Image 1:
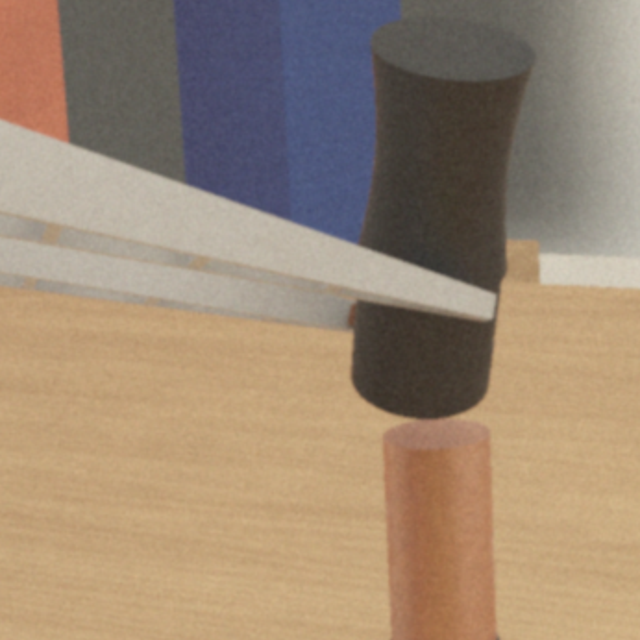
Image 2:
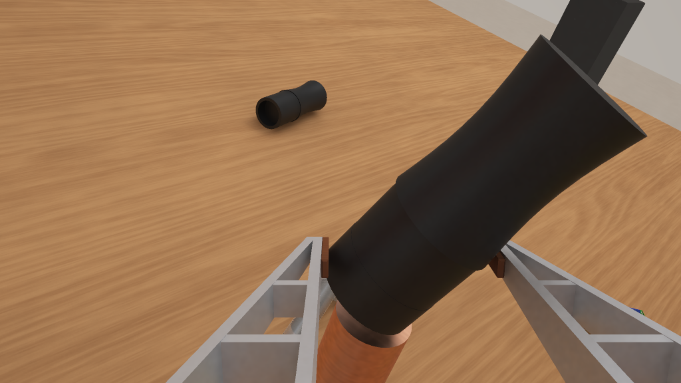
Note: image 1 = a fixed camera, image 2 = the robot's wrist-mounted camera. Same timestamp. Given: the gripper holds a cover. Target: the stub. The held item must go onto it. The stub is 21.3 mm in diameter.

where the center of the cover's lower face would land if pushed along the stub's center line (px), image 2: (354, 314)
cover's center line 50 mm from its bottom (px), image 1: (442, 153)
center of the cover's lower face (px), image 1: (420, 379)
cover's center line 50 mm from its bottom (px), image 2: (514, 154)
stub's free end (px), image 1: (436, 433)
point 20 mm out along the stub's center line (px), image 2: (399, 261)

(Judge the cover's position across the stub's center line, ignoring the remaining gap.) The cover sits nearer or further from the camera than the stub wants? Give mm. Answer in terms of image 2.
Nearer, 2.9 mm.

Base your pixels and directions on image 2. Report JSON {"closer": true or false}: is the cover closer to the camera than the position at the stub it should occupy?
{"closer": true}
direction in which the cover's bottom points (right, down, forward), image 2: [-0.62, 0.65, 0.44]
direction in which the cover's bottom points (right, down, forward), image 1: [-0.13, 0.85, 0.50]
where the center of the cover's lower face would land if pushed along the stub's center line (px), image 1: (421, 427)
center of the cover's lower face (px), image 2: (366, 288)

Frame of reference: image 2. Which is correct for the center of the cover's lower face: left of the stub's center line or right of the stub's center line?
left

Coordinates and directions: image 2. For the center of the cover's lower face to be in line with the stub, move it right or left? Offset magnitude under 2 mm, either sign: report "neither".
right

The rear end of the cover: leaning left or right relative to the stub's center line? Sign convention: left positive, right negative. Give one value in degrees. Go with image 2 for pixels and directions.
-21
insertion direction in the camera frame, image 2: [-0.28, 0.80, 0.54]
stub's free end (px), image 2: (374, 315)
